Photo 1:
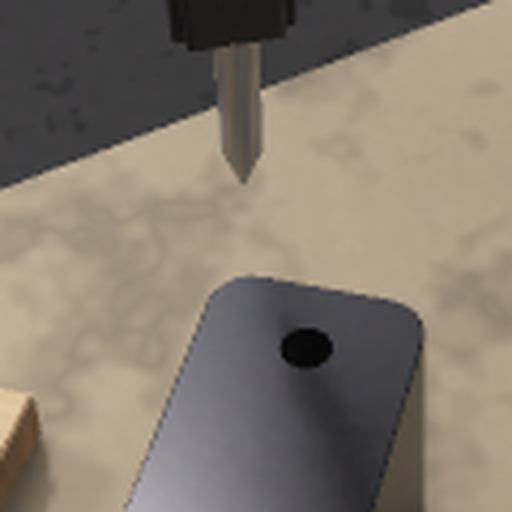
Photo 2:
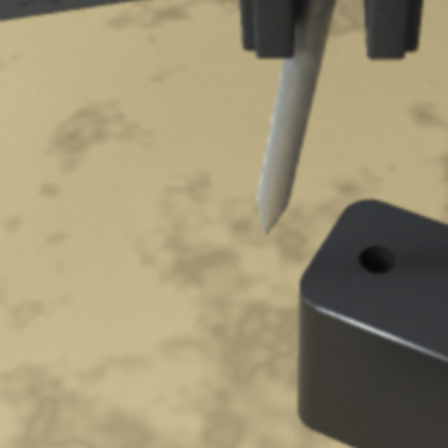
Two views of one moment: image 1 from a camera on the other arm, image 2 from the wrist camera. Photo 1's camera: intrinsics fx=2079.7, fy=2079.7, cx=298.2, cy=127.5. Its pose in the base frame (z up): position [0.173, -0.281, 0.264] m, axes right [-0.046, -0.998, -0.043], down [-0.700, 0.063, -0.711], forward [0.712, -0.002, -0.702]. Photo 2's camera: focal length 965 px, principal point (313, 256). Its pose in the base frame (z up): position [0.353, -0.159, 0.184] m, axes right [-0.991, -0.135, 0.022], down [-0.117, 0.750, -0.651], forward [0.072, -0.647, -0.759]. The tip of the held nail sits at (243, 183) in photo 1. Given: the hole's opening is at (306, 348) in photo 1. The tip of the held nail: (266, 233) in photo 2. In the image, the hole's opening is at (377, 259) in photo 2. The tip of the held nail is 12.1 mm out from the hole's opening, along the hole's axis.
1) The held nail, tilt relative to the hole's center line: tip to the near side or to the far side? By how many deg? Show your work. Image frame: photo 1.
If it were straight, the held nail would be seen about 44° from end-on
It's seen about 35° from end-on
Its top leans 44 - 35 = 9° to the near side, so its tip points to the far side
Answer: 9° to the far side
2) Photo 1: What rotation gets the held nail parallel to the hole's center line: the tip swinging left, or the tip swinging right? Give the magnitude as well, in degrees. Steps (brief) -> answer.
Tip at (243, 183)
20 mm back along its center line: (239, 95)
If it were straight, that would be at (234, 78)
The difference has a component of 3.8 px right
At about 7.6 px/mm, that's 3.8 / 7.6 = 0.5 mm
Its top leans asin(0.5 / 20) = 1° that way, so its tip points left
Answer: 1° right
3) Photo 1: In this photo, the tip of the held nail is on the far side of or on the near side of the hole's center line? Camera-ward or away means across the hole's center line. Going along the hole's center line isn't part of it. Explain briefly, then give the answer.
Photo 1: tip at (243, 183), hole at (306, 348)
Photo 2: tip at (266, 233), hole at (377, 259)
Let g be the gap along the axis, d the offset away from photo 1's camera, and s the offset to the right in photo 1
s ≈ -6.8 mm
In photo 1 it looks 23.3 mm out along the axis: 0.63 g + 0.77 d + 0.01 s = 23.3
In photo 2 it looks -20.3 mm across the axis (right is positive): -1.0 d - 0.01 s = -20.3
Solving: g = 12.2 mm, d = 20.4 mm
Answer: far side
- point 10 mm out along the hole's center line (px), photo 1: (303, 300)
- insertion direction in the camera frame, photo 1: [0.04, 0.71, 0.70]
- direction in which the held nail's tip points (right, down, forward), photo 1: [0.01, 0.60, 0.80]
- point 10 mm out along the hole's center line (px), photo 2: (381, 224)
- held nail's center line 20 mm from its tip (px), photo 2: (283, 151)
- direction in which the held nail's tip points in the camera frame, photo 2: [-0.18, 0.65, 0.74]
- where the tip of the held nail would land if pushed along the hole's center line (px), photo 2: (267, 276)
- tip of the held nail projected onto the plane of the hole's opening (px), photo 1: (249, 241)
